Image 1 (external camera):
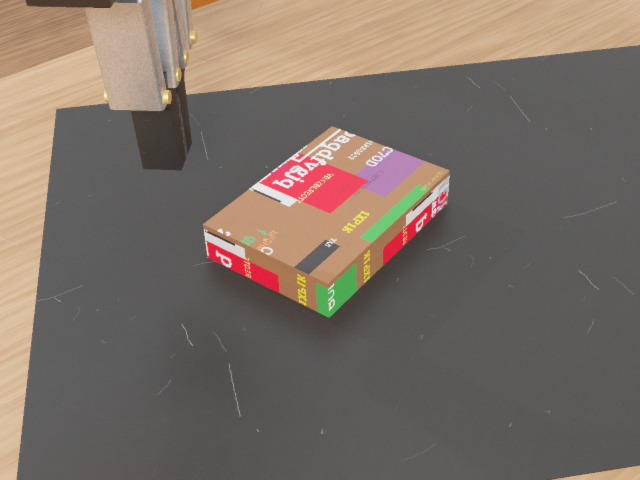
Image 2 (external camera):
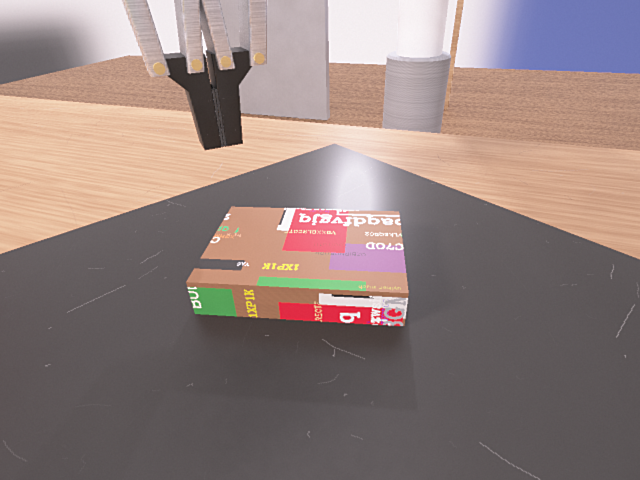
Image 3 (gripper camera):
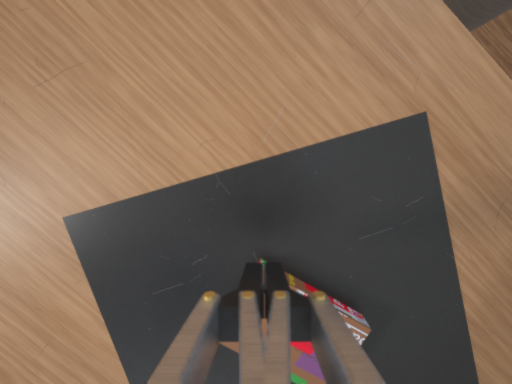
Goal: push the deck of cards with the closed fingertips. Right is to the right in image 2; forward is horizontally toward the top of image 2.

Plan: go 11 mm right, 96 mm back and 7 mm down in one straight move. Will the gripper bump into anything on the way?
No.
